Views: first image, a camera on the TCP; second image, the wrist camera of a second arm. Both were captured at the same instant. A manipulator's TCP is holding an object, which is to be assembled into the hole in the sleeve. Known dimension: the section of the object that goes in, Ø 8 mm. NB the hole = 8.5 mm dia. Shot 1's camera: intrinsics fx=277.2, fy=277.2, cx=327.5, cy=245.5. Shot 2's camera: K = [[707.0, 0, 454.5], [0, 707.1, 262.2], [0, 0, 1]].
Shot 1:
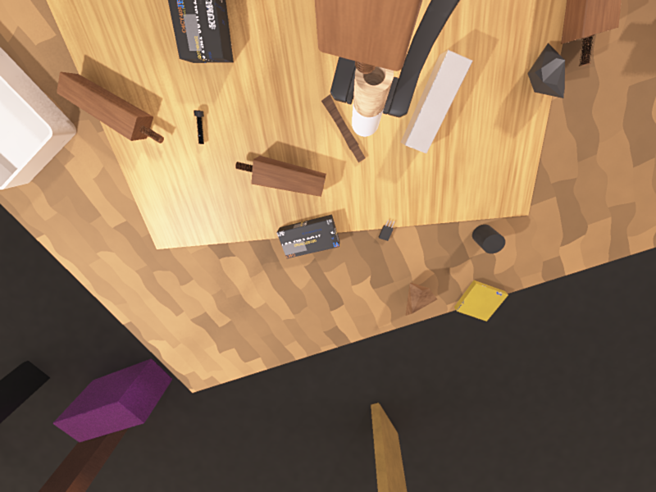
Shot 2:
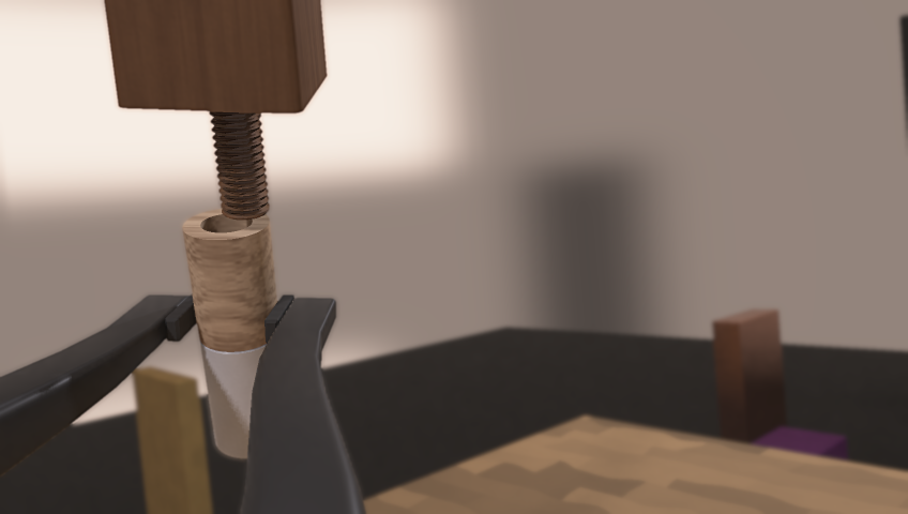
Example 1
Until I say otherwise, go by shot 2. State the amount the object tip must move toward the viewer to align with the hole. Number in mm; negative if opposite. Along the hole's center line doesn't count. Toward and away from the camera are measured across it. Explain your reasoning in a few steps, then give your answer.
Shot 2: tip at [246, 211], hole at [226, 222]
Shot 1: tip at [365, 63], hole at [374, 74]
Let g be the gap along the axis, d the offset away from shot 2's camera, and s the offset to the right in shot 2
s ≈ 3.3 mm
In shot 2 it looks 1.6 mm out along the axis: 0.93 g + 0.37 d - 0.01 s = 1.6
In shot 1 it looks 2.8 mm out along the axis: 0.5 g - 0.85 d - 0.17 s = 2.8
Solving: g = 2.7 mm, d = -2.4 mm
Answer: -2.4
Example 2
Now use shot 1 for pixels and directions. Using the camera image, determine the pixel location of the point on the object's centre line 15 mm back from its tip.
[369, 32]
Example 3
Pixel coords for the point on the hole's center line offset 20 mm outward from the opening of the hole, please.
[381, 35]
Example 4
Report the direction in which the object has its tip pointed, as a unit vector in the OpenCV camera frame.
[0.06, -0.01, 1.00]
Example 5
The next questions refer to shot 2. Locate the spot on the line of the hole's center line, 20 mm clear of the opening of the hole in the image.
[212, 105]
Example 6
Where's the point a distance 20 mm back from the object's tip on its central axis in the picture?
[233, 91]
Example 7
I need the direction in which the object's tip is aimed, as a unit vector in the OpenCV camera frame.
[-0.04, 0.89, 0.46]
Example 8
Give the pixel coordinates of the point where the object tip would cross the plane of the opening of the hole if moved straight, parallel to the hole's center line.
[247, 226]
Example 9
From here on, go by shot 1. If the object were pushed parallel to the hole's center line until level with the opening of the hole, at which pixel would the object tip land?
[365, 68]
